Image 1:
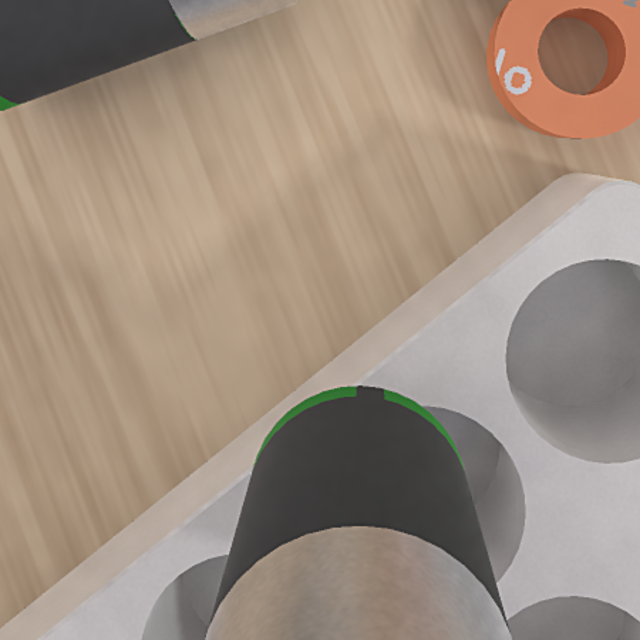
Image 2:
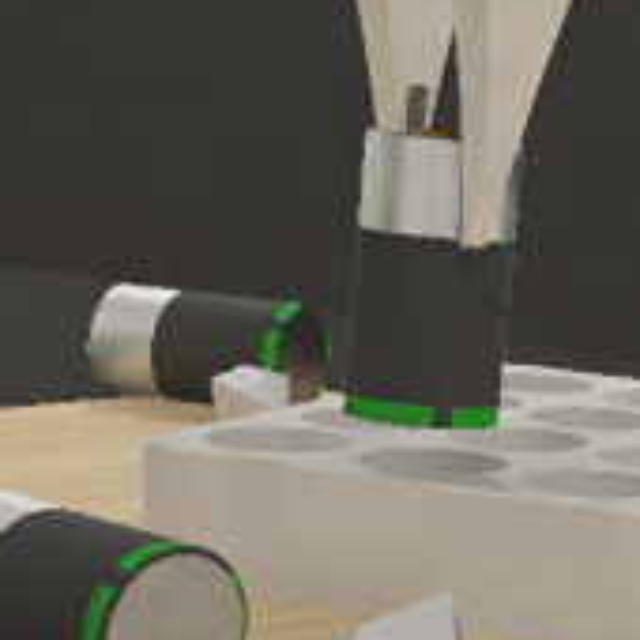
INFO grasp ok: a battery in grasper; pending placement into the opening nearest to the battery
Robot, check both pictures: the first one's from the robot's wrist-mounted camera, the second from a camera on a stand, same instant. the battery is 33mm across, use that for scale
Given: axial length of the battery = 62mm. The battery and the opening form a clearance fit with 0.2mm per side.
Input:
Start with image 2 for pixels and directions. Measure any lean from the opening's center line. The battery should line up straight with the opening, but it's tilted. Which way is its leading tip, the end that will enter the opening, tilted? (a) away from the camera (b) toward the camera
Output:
b
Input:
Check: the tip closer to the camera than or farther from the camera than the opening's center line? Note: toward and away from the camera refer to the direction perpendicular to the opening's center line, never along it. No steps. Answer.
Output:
Closer
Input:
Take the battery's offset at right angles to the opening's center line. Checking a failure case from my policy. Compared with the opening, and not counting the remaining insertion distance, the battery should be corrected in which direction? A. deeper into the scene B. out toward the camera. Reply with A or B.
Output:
A
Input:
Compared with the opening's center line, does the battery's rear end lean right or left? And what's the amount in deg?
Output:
2° right
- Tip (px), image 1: (358, 492)
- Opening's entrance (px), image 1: (424, 508)
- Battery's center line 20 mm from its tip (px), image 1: (358, 569)
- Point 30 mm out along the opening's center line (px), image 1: (436, 615)
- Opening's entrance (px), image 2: (432, 461)
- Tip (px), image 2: (420, 419)
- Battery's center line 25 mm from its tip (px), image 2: (430, 304)
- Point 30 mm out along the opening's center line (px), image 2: (439, 326)
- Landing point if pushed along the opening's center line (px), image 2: (418, 470)
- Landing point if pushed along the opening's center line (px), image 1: (360, 463)
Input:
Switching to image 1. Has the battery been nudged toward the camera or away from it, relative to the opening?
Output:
Toward it
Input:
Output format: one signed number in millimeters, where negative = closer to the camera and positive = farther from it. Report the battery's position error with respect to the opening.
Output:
-7.6
